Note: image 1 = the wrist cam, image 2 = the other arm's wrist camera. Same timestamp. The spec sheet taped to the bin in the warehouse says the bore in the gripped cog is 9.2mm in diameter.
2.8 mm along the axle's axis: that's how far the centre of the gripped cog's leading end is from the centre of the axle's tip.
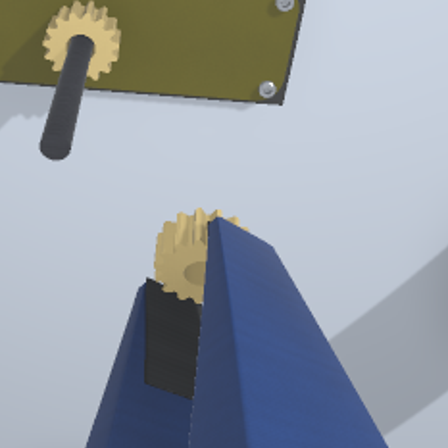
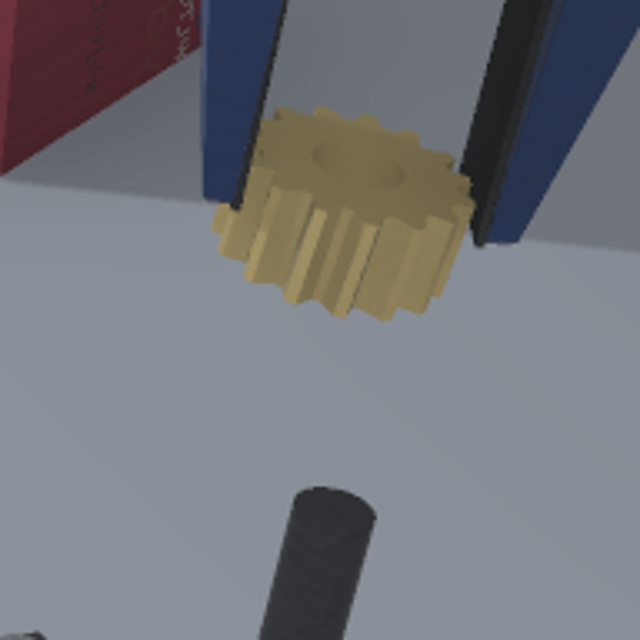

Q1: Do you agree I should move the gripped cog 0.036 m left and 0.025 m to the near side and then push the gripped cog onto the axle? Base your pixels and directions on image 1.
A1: No. Tilt the gripped cog's back end 4.7 deg right and 2.2 deg to the near side, pivoting on its leading end. Then make that move, and slide it straight on.
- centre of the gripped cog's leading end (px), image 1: (204, 242)
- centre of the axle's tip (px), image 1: (54, 147)
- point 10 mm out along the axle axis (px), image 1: (48, 174)
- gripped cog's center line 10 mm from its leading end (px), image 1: (203, 272)
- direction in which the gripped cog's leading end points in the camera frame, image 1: [0.08, -0.53, 0.84]
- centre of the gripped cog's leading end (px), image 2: (326, 255)
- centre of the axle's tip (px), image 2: (334, 509)
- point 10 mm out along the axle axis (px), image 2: (360, 412)
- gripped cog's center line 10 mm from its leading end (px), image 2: (356, 169)
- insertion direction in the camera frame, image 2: [-0.09, 0.85, 0.53]
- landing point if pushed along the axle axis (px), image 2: (320, 280)
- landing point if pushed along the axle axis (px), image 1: (203, 234)
